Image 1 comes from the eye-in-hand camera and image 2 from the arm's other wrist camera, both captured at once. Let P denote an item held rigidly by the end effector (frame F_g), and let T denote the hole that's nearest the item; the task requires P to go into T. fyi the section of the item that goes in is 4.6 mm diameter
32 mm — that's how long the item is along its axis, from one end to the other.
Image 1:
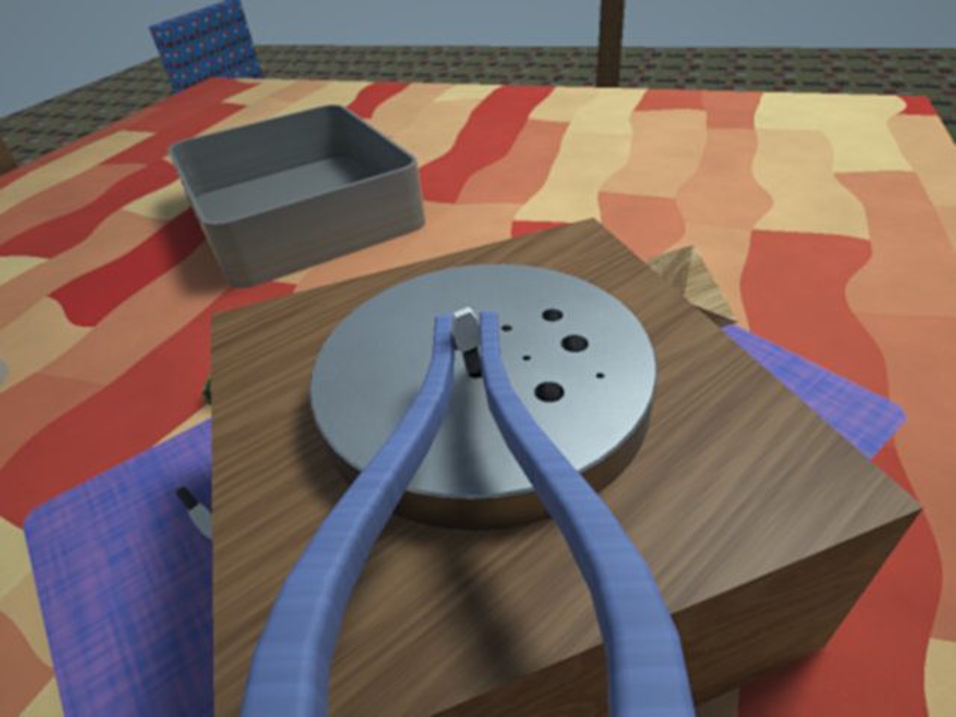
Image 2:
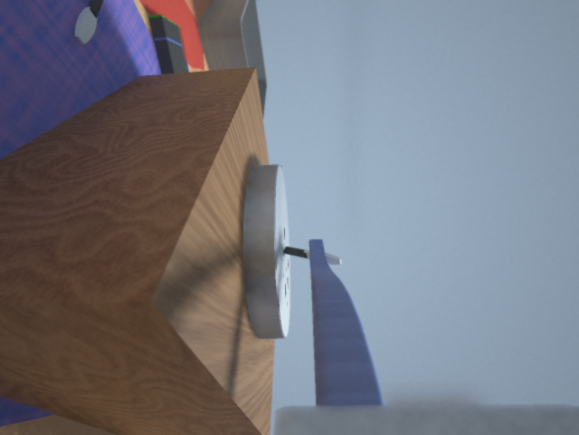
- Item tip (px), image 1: (473, 366)
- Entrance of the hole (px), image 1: (476, 372)
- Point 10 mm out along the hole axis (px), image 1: (473, 345)
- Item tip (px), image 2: (285, 250)
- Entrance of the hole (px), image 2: (284, 252)
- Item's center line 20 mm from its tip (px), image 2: (318, 256)
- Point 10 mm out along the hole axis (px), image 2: (301, 252)
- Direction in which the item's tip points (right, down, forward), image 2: [-0.89, -0.13, 0.45]
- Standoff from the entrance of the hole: 1.1 mm
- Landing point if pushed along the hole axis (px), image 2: (284, 250)
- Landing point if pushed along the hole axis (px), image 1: (473, 369)
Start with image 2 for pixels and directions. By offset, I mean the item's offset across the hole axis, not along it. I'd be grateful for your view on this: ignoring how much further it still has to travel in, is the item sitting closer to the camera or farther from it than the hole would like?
farther
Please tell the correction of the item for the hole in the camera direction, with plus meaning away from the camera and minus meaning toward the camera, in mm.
-1.0 mm
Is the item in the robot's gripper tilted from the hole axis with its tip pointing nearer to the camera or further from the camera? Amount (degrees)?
23° further
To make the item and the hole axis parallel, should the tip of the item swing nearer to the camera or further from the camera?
Nearer
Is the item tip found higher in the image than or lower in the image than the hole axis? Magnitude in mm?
1.6 mm higher
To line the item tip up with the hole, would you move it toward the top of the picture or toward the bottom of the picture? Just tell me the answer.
Down
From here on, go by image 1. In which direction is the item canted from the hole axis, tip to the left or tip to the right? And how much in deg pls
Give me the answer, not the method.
2° right
